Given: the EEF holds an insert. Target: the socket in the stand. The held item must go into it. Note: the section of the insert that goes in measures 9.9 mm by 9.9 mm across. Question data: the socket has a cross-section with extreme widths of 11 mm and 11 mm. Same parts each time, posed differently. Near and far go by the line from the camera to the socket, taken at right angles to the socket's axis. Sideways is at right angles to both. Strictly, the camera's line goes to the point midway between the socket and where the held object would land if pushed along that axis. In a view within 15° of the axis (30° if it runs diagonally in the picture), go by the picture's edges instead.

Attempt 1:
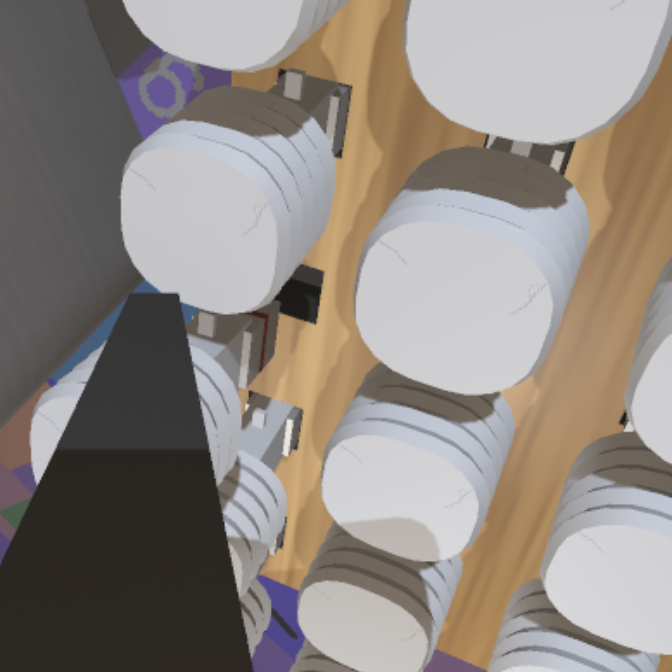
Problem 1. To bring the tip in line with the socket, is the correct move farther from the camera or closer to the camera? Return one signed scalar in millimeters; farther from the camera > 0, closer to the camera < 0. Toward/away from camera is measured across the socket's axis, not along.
0.4
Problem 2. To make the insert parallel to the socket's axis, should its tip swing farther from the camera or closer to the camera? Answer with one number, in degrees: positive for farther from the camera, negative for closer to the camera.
-8.1
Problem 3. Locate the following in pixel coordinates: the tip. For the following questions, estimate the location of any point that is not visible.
(253,316)
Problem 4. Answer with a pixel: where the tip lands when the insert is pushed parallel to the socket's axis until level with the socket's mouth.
(281,280)

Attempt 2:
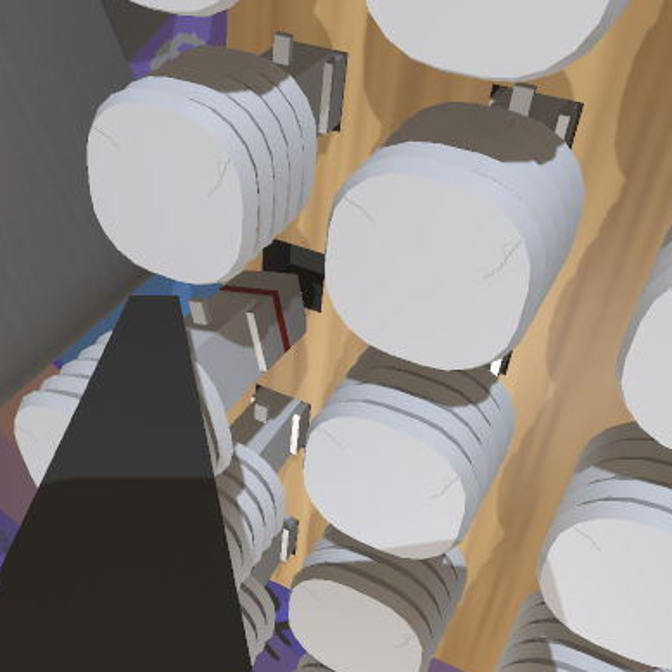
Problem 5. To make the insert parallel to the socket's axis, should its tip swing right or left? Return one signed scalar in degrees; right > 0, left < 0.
-3.0
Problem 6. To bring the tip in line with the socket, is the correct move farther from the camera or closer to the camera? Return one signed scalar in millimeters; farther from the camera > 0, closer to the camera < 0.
2.1
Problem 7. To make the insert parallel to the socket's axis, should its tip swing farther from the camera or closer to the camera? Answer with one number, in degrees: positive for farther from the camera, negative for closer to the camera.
2.8
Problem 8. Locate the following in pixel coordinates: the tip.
(280,294)
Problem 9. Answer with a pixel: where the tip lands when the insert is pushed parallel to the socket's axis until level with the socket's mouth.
(302,271)

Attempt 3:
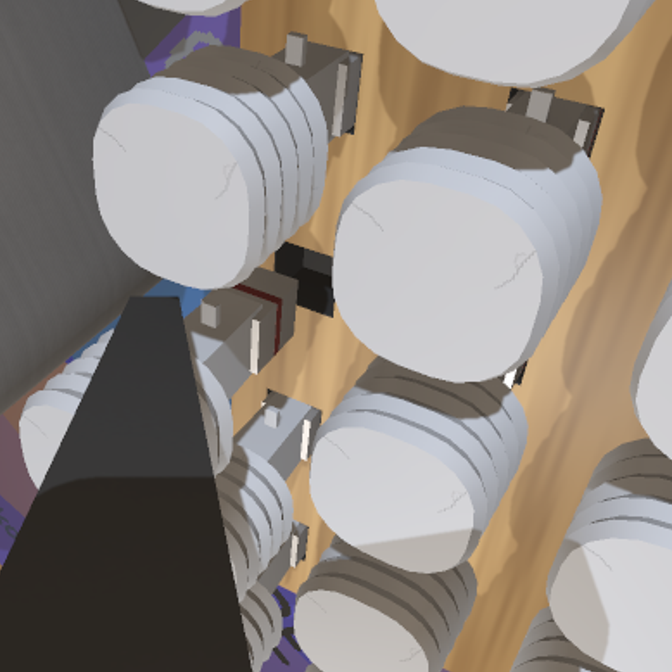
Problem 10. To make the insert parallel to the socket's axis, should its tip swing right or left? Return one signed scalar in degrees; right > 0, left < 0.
0.0
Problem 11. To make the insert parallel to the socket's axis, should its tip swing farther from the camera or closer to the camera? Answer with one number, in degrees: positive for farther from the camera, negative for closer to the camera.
0.0
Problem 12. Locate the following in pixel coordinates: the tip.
(274,293)
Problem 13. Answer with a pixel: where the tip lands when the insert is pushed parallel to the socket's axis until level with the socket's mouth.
(293,273)

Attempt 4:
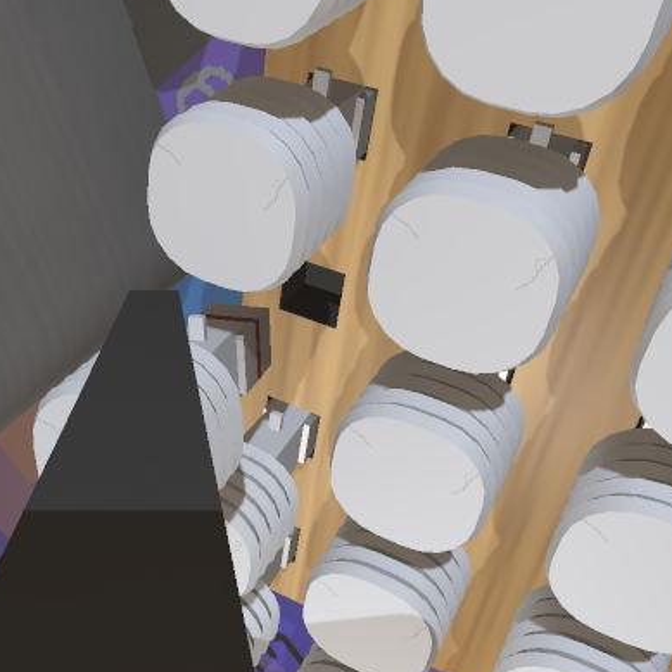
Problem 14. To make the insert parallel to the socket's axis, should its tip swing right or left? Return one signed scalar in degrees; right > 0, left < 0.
0.8
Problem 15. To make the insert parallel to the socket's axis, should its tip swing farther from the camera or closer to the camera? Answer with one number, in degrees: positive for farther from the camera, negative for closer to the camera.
-10.9
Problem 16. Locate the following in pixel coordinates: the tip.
(246,329)
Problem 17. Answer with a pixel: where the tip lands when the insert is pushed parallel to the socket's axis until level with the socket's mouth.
(289,285)

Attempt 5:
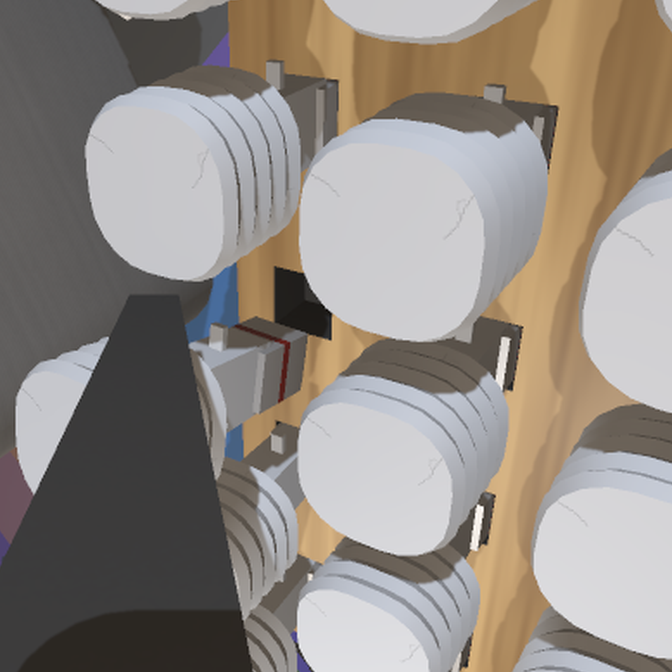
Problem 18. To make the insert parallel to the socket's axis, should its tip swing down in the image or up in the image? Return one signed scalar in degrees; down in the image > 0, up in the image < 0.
-8.5
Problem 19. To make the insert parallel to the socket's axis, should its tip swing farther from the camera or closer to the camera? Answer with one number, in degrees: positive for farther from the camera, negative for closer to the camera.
-5.0
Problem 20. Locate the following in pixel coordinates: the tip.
(284,349)
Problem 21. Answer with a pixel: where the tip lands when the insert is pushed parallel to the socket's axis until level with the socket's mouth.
(316,322)

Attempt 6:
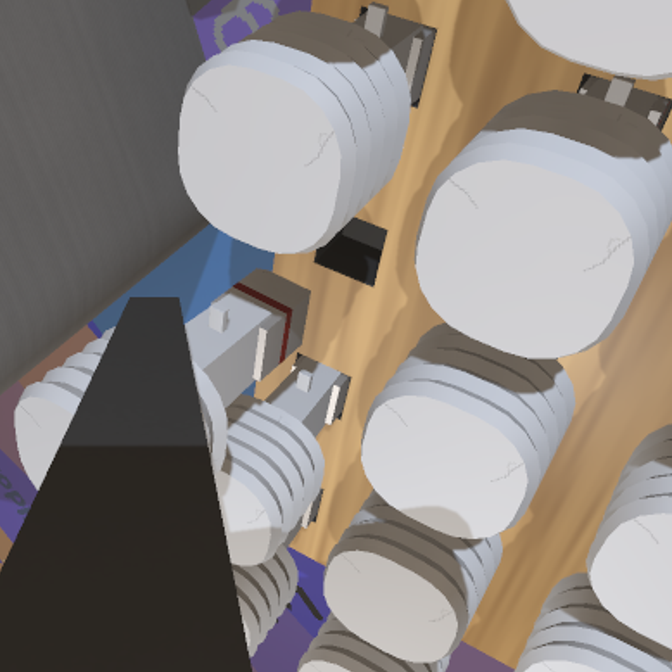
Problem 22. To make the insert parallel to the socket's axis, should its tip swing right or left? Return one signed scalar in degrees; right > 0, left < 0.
-4.4
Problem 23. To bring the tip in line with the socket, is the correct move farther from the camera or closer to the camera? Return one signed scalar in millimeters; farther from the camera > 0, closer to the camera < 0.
-3.8
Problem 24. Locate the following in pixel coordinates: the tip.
(286,301)
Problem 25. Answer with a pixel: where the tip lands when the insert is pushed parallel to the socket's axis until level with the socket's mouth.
(331,255)

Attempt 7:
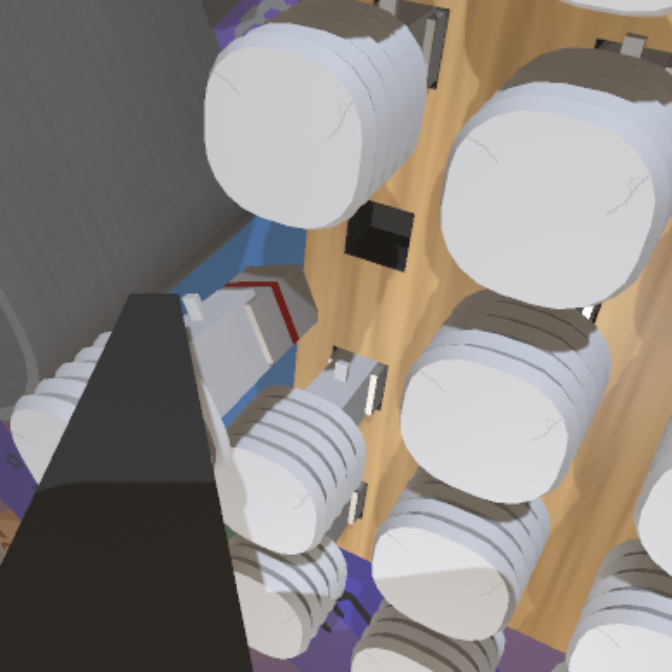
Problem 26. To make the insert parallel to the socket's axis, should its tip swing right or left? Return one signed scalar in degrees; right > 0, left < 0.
-2.6
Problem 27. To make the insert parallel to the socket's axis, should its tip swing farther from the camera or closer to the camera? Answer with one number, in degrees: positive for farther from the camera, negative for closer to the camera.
6.4
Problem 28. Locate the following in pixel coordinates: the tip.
(289,287)
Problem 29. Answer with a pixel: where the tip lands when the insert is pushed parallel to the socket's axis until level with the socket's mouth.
(351,225)

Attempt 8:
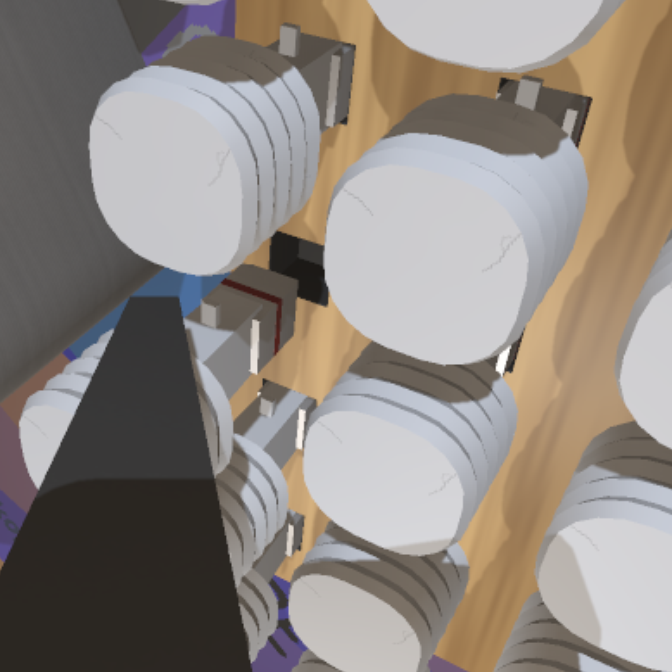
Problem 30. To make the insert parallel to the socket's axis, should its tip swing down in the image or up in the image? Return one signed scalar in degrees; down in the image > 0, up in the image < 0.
0.0
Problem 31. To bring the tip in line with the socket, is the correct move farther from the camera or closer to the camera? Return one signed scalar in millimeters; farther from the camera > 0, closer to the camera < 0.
0.0
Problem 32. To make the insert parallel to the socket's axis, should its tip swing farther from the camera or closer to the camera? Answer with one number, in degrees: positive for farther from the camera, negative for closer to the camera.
0.0
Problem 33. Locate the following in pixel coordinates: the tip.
(274,293)
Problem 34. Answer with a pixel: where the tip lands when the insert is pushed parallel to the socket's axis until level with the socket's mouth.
(299,268)
